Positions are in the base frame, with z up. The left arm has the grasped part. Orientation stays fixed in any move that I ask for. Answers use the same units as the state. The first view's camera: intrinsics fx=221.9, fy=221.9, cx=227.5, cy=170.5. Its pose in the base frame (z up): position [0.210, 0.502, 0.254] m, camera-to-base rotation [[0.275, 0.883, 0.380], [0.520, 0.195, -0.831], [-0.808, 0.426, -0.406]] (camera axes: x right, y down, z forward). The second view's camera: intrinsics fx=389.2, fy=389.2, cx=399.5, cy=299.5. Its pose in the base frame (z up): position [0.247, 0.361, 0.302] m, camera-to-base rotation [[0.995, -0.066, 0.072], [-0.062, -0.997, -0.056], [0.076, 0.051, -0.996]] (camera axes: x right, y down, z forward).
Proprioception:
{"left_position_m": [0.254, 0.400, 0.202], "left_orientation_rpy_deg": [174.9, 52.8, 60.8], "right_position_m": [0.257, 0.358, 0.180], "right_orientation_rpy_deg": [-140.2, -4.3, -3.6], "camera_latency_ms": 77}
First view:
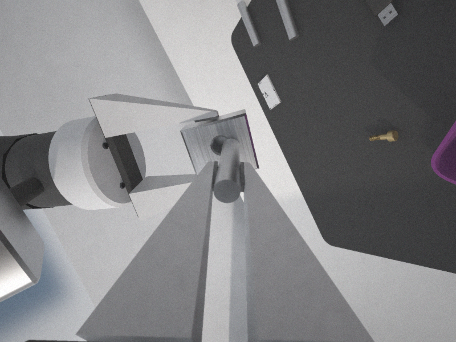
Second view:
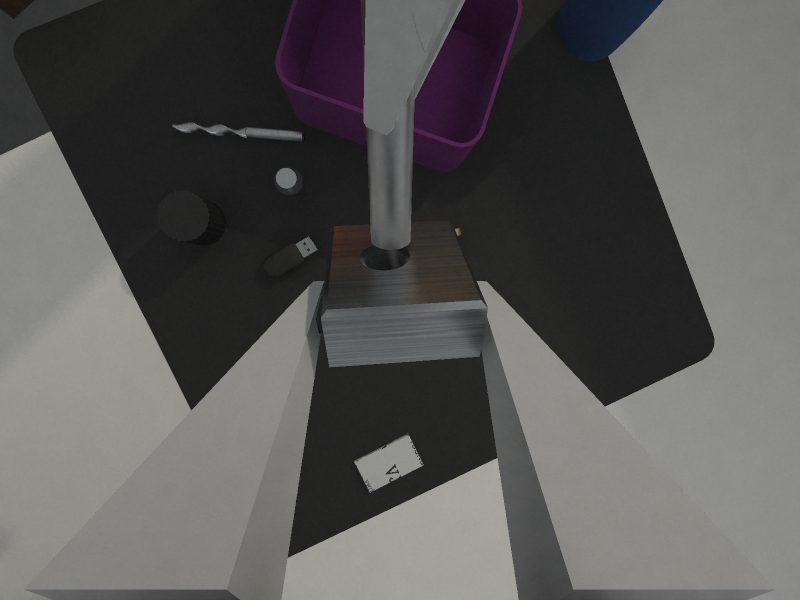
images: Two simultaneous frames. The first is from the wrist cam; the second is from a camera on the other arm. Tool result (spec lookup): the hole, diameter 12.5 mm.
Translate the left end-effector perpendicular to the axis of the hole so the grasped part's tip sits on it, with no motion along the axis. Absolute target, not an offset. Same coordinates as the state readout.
[0.252, 0.396, 0.208]
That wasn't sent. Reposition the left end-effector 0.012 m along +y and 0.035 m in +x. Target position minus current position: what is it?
[0.035, 0.012, 0.000]
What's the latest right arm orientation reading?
[-140.2, -4.3, -3.6]
